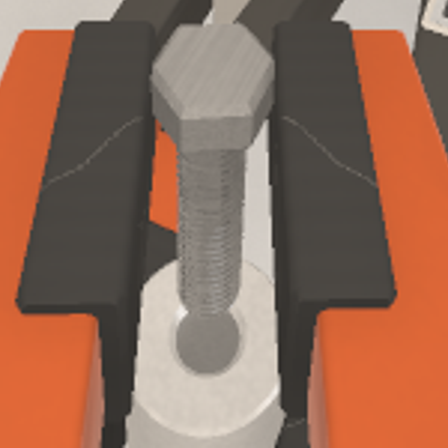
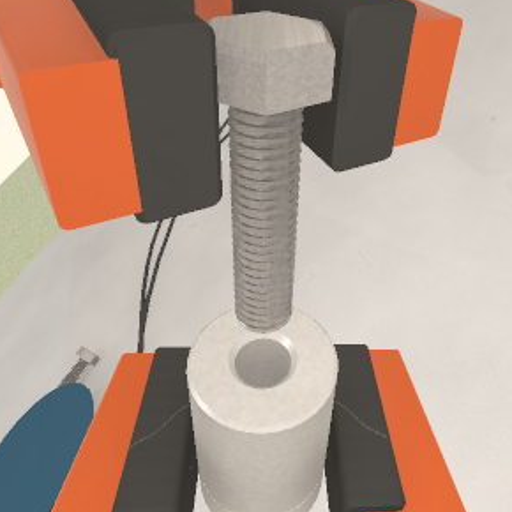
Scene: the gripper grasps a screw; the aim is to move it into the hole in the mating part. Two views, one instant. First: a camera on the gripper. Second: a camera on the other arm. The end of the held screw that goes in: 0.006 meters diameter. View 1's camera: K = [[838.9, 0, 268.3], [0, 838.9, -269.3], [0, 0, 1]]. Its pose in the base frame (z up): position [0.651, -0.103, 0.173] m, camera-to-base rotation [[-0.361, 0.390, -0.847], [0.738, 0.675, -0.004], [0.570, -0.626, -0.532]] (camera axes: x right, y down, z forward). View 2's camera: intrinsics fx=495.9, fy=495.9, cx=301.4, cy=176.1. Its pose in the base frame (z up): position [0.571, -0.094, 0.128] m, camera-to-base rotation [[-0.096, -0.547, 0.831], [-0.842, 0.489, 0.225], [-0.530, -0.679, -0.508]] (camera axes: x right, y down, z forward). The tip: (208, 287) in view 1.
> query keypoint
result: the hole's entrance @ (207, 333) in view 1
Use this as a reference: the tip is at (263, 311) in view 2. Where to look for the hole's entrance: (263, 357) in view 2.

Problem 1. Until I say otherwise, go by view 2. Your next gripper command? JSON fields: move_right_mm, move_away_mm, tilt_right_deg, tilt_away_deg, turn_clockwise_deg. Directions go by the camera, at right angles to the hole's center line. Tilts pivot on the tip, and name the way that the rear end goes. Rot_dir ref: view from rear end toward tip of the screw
{"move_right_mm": 0.0, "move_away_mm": 0.0, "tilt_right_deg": 0, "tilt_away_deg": 0, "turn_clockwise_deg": 0}
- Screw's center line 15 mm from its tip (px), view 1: (211, 181)
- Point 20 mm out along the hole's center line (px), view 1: (210, 200)
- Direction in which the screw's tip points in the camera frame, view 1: [-0.04, 0.90, 0.43]
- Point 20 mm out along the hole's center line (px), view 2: (264, 215)
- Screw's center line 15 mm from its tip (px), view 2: (265, 192)
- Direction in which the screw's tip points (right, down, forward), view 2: [-0.05, 0.84, 0.55]
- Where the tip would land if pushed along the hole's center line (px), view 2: (263, 357)
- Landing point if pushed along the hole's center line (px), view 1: (207, 333)
